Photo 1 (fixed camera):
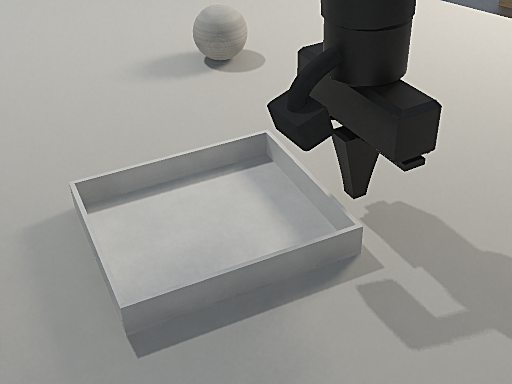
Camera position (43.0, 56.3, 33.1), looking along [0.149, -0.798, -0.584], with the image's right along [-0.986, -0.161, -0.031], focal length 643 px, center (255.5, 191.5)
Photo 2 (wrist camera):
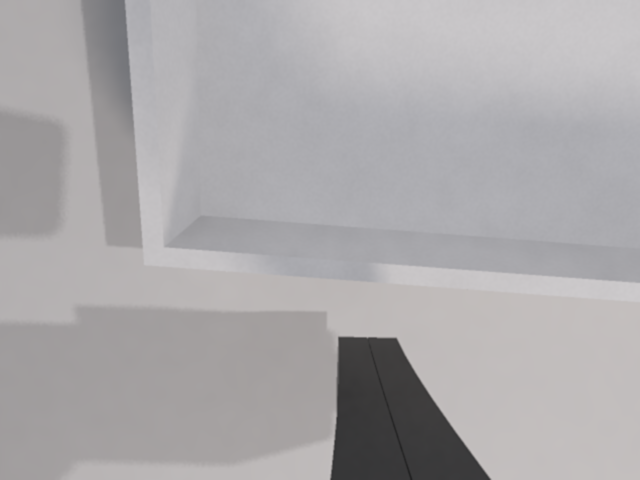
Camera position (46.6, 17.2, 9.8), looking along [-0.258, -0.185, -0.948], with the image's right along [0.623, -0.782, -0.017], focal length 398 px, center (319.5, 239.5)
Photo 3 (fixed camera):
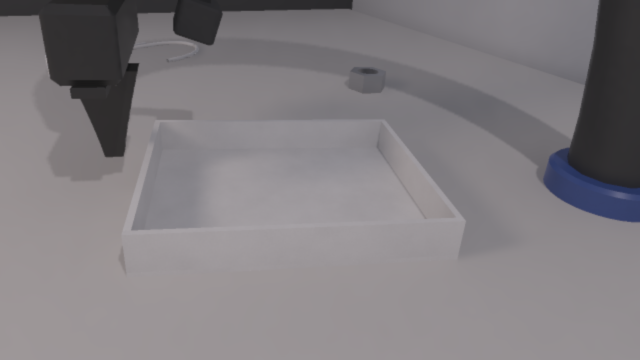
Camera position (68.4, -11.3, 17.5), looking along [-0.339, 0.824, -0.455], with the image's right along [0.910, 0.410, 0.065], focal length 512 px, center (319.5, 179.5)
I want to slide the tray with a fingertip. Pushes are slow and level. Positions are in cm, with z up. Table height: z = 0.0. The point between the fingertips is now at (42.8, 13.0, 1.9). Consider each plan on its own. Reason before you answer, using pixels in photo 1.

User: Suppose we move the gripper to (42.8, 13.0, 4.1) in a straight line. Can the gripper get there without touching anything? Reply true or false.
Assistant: Path of the gripper's tip: (355, 193) to (356, 171)
Height above the table: 1.9 cm to 4.1 cm
Nothing is in the way.
Answer: true

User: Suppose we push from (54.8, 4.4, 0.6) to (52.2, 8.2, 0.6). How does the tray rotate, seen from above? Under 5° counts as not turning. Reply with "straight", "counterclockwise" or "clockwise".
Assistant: Center of mass: (209, 222)
Path: (232, 144) to (252, 167)
Looking along the push, its line passes 6.6 cm left of the center of mass.
Pushing on the left turns it clockwise.
Answer: clockwise

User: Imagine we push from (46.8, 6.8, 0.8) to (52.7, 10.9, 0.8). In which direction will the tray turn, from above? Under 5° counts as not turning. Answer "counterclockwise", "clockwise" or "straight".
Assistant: Center of mass: (209, 222)
Path: (312, 161) to (241, 181)
Looking along the push, its line passes 3.9 cm right of the center of mass.
Pushing on the right turns it counterclockwise.
Answer: counterclockwise

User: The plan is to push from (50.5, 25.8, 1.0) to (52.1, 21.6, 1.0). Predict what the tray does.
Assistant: Center of mass: (209, 222)
Path: (234, 305) to (224, 262)
Looking along the push, its line passes 0.4 cm right of the center of mass.
That leaves almost no lever to turn it.
Answer: It slides along with almost no turn.
